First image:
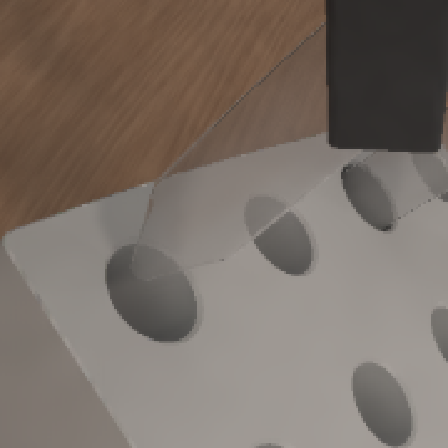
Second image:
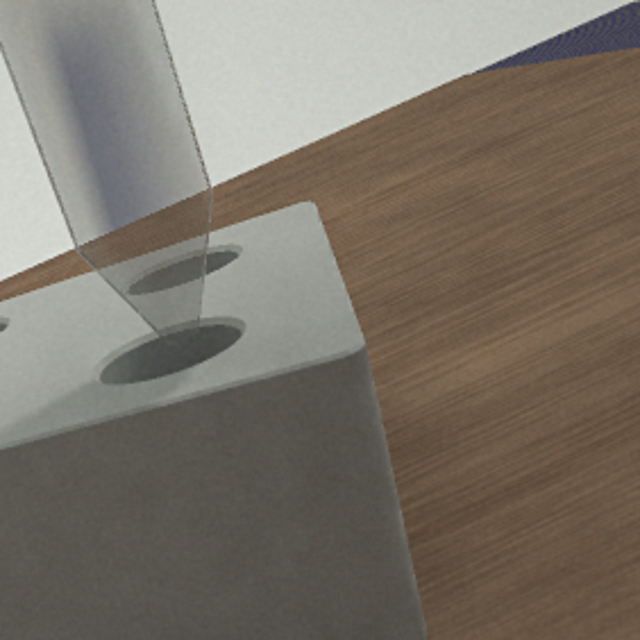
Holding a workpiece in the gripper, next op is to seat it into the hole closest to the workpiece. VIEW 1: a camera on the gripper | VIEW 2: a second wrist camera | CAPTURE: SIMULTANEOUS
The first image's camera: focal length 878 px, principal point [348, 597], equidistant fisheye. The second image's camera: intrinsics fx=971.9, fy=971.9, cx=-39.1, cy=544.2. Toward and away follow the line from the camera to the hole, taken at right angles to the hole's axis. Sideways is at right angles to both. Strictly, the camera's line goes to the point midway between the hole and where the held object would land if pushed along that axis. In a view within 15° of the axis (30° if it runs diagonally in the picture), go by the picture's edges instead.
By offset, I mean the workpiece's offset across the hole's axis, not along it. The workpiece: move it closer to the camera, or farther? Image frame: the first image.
Farther
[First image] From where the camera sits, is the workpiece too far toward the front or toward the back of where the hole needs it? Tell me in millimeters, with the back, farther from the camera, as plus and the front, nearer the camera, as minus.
-2 mm
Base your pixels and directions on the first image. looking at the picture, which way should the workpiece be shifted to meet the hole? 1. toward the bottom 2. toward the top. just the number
1
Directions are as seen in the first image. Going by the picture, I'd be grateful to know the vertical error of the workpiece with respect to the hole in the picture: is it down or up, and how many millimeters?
Up, 5 mm
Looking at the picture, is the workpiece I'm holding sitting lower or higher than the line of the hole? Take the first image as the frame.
higher
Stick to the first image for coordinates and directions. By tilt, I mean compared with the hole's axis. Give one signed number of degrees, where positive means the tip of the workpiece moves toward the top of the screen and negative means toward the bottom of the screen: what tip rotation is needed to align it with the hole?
4
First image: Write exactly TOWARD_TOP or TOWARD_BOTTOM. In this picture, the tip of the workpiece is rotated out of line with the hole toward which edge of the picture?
TOWARD_BOTTOM
